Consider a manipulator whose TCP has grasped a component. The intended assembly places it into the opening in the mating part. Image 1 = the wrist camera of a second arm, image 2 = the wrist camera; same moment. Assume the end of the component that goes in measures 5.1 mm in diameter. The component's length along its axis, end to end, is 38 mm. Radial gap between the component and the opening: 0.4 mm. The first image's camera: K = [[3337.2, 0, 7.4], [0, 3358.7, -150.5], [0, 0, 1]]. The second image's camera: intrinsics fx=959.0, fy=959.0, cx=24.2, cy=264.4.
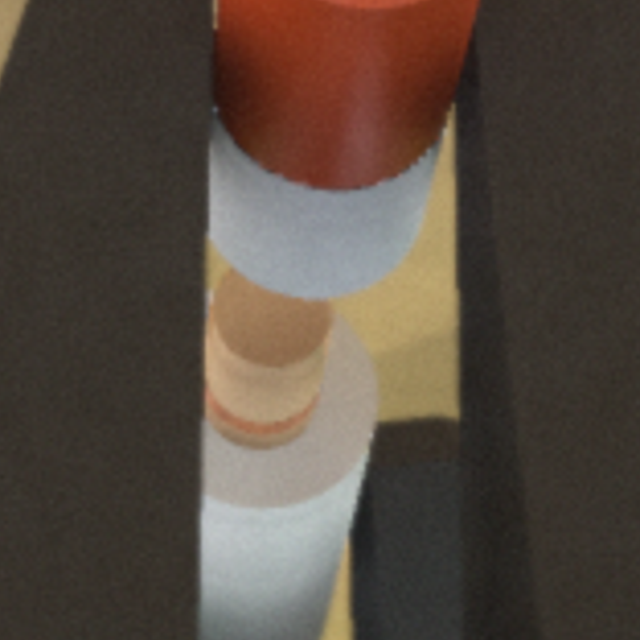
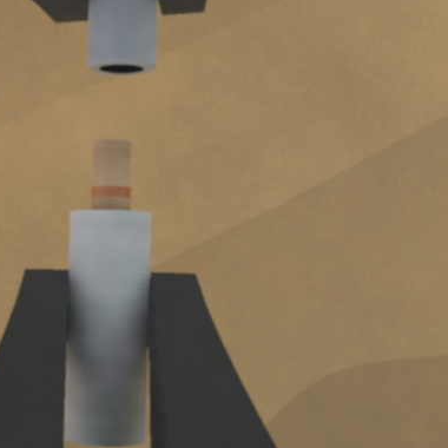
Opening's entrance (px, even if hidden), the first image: (309, 196)
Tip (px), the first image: (271, 311)
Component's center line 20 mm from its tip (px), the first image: (244, 482)
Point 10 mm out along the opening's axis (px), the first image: (291, 299)
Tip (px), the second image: (112, 141)
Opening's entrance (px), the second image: (121, 69)
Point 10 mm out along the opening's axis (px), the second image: (119, 146)
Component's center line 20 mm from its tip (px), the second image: (108, 298)
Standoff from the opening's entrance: 9.5 mm
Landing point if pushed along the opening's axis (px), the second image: (114, 67)
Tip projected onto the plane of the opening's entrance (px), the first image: (288, 214)
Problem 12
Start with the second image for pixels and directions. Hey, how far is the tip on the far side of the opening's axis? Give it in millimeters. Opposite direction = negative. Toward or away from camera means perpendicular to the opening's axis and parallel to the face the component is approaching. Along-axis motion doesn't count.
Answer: -0.7
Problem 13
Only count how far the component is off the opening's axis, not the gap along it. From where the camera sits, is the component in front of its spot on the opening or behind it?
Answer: in front
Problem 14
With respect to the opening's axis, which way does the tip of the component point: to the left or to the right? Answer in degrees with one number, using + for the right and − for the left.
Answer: 0
